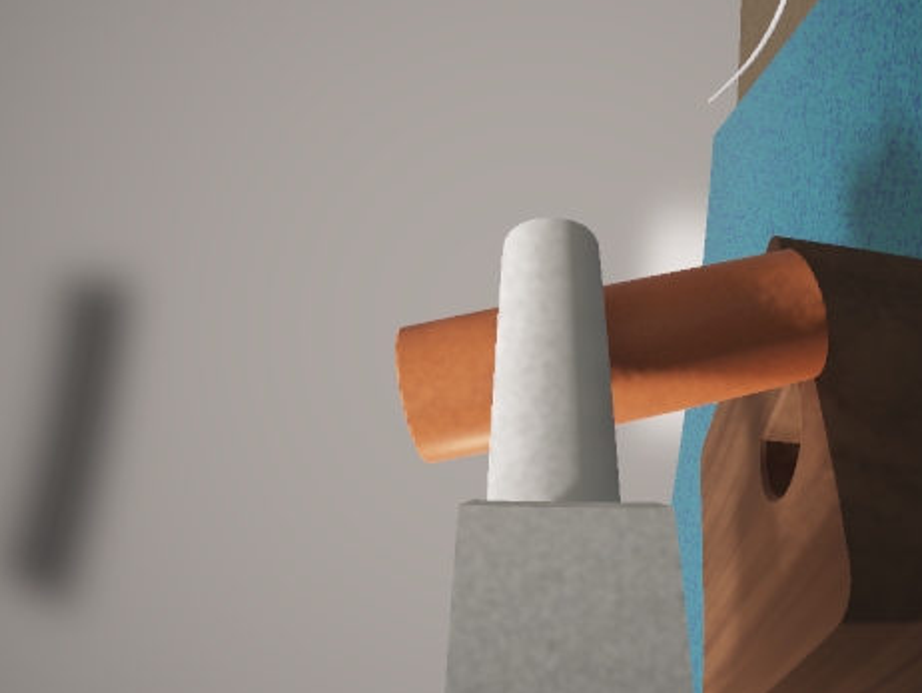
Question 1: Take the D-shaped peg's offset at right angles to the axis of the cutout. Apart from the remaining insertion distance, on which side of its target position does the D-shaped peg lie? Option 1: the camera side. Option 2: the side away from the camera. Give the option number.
1

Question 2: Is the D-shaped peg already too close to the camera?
Yes

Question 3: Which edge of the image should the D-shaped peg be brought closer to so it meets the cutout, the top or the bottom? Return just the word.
bottom

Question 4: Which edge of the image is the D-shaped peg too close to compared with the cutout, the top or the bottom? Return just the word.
top

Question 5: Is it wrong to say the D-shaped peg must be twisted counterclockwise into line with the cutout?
No

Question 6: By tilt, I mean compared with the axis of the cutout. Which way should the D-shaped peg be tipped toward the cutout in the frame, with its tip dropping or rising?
dropping

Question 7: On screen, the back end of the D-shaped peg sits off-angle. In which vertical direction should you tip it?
Up

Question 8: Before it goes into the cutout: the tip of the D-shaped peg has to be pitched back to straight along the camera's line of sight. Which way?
Toward the lens

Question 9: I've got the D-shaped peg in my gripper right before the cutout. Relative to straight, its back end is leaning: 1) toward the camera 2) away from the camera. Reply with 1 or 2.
1

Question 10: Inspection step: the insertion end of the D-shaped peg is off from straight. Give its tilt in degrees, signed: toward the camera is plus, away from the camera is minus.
-4.4°
